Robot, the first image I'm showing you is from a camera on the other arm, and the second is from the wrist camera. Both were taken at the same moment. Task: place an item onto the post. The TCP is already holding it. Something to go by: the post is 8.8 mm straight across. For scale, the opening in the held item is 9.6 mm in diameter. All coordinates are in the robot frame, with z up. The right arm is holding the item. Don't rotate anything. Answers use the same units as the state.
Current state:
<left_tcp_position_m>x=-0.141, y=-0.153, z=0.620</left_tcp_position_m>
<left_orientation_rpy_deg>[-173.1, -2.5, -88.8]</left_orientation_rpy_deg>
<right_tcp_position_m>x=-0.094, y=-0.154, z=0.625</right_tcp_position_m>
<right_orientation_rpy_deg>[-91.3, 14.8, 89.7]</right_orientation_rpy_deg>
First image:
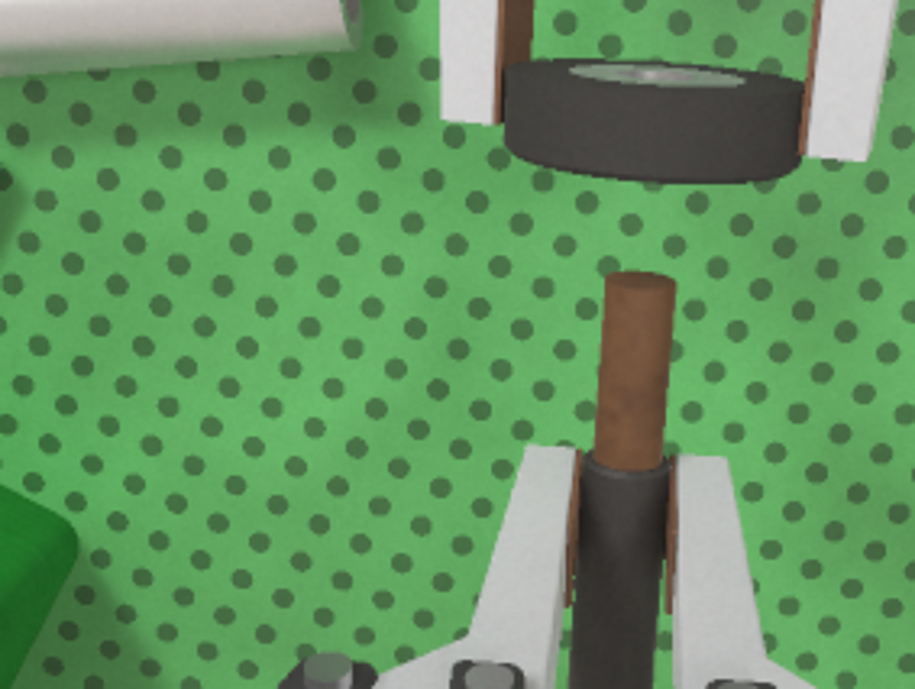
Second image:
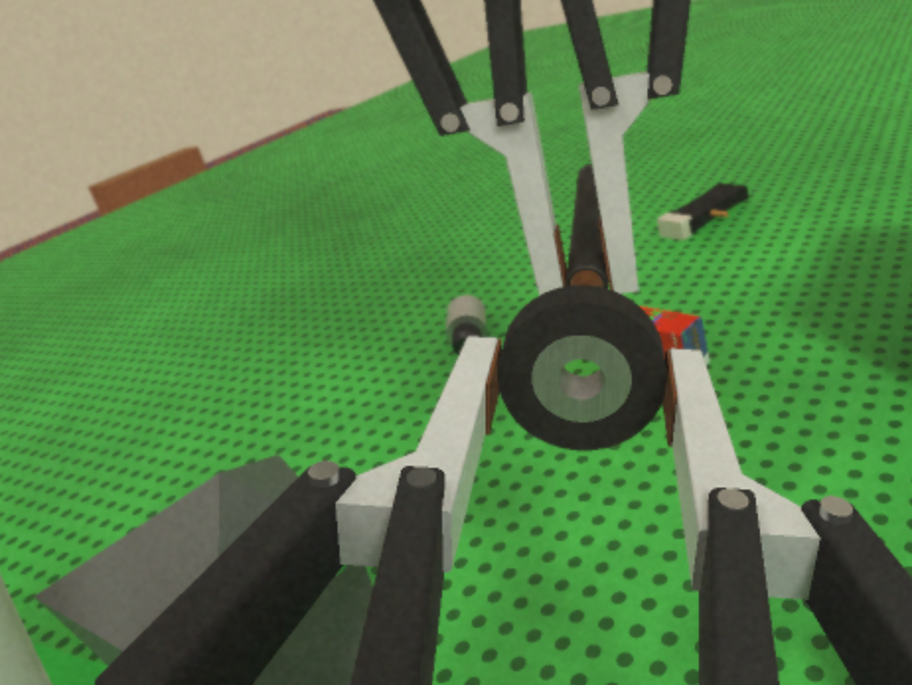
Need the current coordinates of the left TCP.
x=-0.141, y=-0.153, z=0.620
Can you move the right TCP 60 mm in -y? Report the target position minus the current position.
x=0.000, y=-0.060, z=0.000
